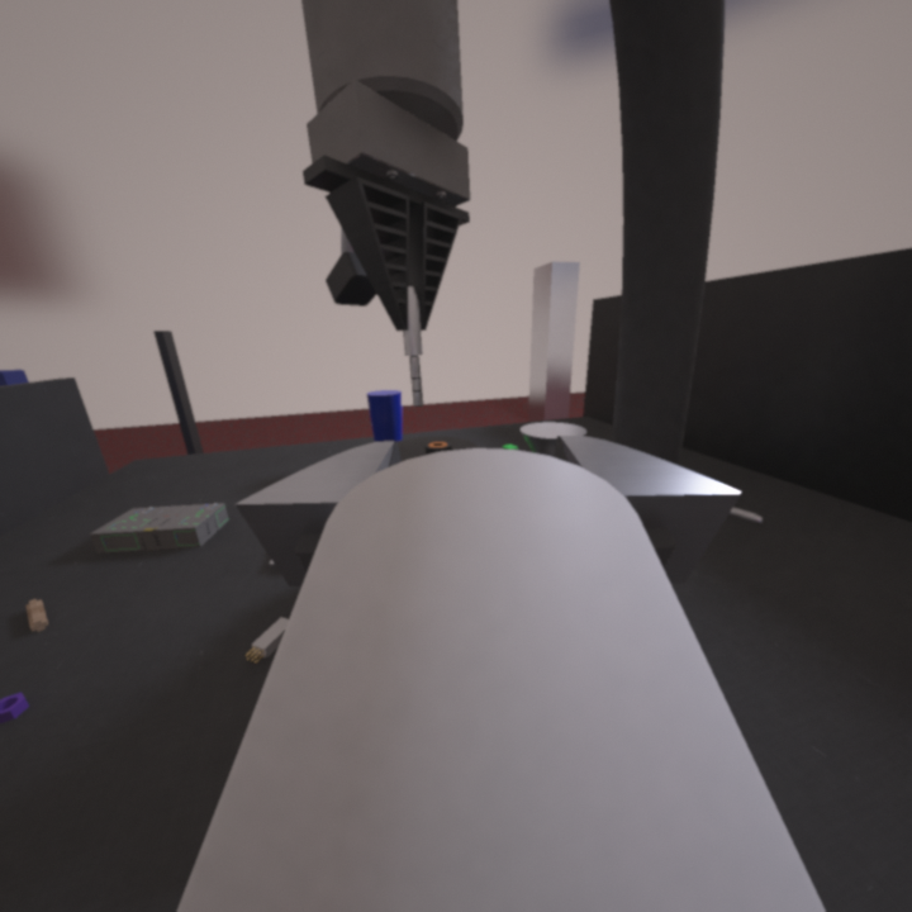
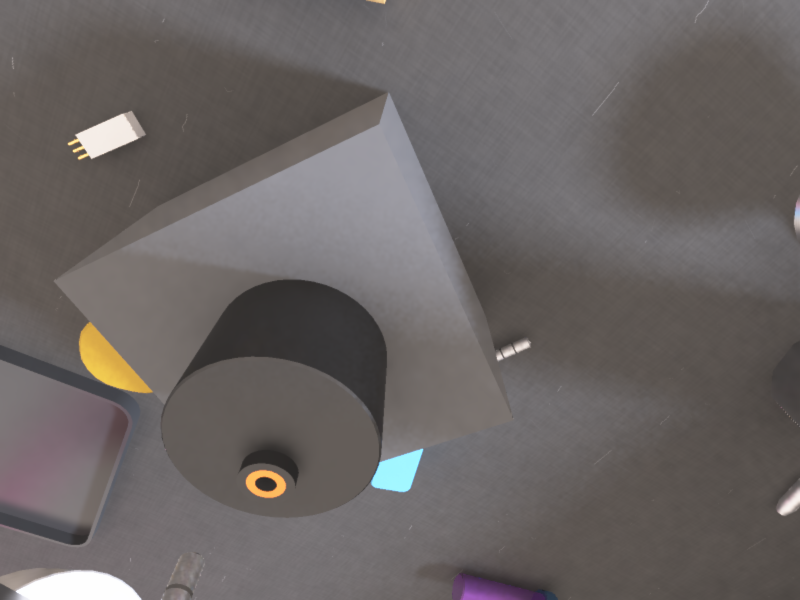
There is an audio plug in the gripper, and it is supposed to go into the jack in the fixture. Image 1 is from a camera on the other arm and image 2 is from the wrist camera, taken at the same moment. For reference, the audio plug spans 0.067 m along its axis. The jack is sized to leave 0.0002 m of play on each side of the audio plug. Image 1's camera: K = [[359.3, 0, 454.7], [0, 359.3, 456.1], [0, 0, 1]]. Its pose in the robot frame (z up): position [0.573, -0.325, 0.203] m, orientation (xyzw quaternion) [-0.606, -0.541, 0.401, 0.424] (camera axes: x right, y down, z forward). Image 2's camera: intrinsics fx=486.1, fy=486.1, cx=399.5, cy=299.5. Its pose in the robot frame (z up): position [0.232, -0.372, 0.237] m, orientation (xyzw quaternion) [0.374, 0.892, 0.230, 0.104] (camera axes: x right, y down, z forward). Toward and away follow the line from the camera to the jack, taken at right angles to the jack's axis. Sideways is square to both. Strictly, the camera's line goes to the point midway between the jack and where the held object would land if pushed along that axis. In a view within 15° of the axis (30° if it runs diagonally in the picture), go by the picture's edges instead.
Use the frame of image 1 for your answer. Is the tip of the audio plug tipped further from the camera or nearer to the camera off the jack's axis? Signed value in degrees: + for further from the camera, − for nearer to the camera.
-3.0
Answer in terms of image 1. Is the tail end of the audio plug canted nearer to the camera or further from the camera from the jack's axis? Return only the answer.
further
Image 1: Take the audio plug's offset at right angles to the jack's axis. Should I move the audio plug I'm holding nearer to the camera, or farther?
I should move it farther.
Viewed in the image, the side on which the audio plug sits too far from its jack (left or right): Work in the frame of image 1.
Left
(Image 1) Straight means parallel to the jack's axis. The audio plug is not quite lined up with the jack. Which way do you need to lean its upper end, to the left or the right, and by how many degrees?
To the right, 1.9°
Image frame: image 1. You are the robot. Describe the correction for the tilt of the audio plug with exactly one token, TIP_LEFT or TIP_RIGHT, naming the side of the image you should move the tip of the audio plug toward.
TIP_LEFT
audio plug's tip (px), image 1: (418, 406)
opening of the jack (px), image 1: (438, 444)
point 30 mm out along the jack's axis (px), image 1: (435, 398)
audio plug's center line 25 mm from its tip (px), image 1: (414, 364)
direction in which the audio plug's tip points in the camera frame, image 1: [0.07, 0.96, 0.27]
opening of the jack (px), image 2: (265, 484)
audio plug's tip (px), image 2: (193, 557)
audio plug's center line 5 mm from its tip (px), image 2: (185, 576)
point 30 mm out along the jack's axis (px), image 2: (235, 582)
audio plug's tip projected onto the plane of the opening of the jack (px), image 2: (227, 473)
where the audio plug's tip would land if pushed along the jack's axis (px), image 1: (421, 447)
